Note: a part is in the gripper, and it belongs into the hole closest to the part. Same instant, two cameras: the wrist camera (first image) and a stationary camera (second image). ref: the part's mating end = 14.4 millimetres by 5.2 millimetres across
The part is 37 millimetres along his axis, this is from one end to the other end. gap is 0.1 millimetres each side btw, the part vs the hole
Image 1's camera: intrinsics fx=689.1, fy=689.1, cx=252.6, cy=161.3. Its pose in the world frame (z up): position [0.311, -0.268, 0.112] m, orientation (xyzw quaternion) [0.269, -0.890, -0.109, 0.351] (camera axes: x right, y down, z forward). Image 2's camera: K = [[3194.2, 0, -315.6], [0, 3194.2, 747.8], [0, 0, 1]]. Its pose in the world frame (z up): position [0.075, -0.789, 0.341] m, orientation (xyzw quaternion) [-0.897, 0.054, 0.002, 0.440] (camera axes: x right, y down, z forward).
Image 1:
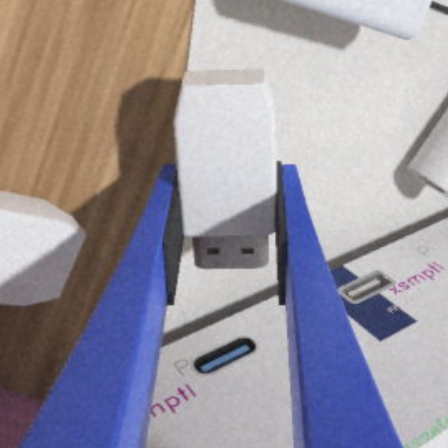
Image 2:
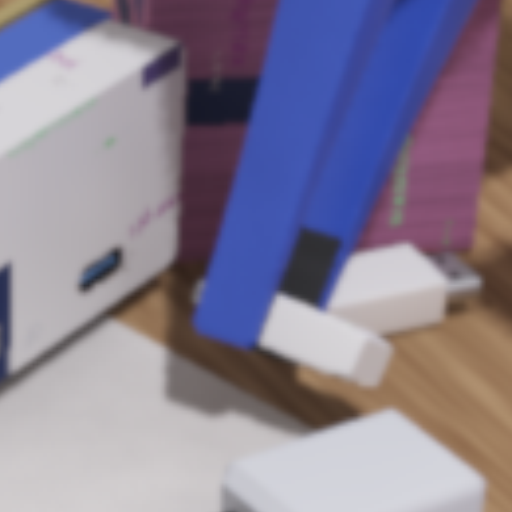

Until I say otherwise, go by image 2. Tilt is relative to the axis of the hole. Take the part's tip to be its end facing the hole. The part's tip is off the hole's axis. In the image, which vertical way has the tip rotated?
Up
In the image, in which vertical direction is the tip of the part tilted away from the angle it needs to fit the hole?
Up
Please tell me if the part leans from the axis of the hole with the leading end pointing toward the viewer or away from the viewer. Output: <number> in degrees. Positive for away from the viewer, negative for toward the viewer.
-1
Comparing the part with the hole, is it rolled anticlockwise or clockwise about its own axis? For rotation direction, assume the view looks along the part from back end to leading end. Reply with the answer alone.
clockwise
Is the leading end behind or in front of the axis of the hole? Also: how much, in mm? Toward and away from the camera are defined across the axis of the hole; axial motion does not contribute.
in front, 2.0 mm
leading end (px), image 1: [231, 261]
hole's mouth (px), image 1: [225, 355]
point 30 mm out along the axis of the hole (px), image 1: [221, 238]
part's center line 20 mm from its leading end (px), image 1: [227, 168]
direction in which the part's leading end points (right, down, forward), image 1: [0.02, 0.90, 0.43]
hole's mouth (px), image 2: [100, 270]
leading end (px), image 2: [210, 295]
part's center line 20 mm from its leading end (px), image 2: [295, 330]
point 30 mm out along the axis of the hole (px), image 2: [225, 315]
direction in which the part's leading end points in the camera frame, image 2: [-0.74, -0.42, 0.53]
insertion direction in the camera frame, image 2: [-0.75, -0.38, 0.55]
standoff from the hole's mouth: 26.4 mm
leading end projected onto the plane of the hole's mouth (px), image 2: [101, 255]
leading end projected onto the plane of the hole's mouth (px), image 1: [234, 364]
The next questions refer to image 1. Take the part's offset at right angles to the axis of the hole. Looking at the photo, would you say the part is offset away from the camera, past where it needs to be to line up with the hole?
No
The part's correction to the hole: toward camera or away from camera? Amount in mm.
Away from camera, 2.8 mm.
